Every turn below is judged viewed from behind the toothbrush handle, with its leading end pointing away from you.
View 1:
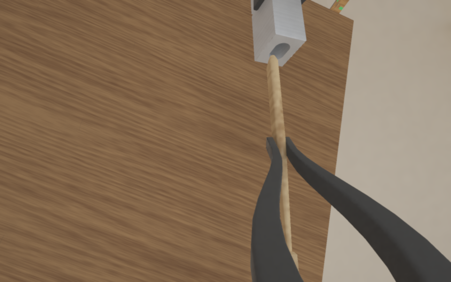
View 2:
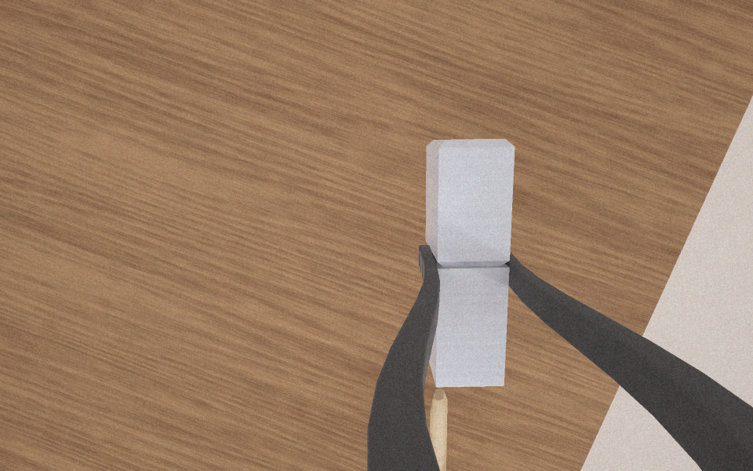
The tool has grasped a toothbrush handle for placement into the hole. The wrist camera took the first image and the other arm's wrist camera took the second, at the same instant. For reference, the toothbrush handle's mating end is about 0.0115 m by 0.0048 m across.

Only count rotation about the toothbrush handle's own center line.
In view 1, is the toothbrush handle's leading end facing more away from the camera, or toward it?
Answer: Away
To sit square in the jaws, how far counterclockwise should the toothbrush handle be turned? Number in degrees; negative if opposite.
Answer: +4
